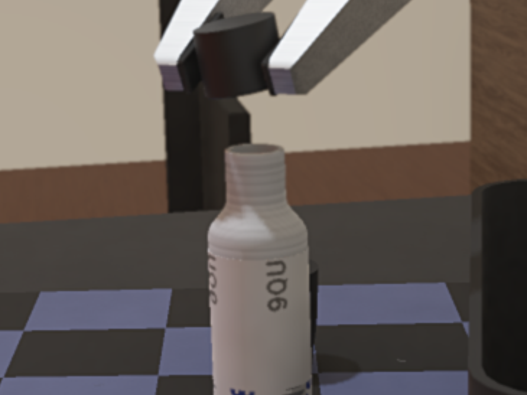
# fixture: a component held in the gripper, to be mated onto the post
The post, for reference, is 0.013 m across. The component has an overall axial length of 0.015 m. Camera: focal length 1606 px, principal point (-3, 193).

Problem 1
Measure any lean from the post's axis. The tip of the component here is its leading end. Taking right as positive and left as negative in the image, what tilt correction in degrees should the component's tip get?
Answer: -9°
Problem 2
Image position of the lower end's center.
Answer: (246, 88)
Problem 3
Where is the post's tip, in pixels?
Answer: (254, 148)
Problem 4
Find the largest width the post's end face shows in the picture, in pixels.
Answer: 59 px
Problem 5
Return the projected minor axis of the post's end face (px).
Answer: 11 px
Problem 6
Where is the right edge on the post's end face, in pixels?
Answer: (284, 147)
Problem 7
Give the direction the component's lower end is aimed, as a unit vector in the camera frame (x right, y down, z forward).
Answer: [0.23, 0.95, 0.20]
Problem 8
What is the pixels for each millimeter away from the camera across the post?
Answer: 0.9
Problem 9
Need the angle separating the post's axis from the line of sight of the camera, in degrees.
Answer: 79°
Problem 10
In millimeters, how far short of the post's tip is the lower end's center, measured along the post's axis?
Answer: 14 mm
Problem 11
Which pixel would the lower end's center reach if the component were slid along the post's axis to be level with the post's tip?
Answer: (248, 148)
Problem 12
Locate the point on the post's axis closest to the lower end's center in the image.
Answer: (252, 88)
